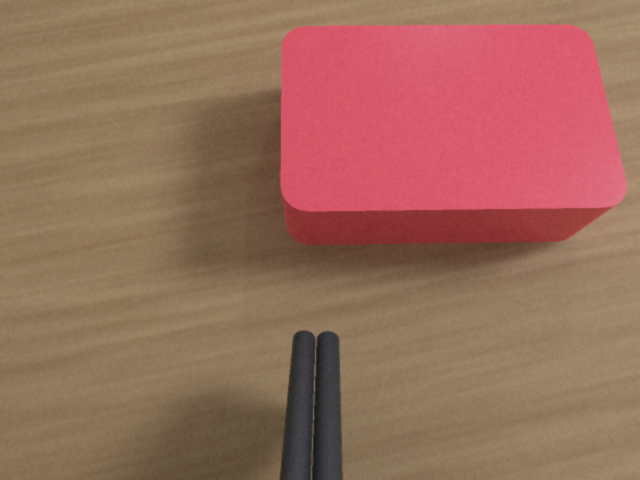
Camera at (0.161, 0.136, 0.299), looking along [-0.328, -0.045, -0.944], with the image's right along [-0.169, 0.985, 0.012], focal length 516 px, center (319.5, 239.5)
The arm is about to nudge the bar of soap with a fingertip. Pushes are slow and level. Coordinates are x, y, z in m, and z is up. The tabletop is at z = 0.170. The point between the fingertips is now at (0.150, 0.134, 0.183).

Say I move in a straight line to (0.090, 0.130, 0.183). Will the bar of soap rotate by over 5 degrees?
Yes

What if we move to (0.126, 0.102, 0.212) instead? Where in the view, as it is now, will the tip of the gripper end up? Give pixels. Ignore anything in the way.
(163, 191)

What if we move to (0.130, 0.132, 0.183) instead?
(319, 276)

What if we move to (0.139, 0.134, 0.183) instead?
(323, 316)

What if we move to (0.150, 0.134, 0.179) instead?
(311, 368)

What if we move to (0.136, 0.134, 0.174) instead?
(324, 312)
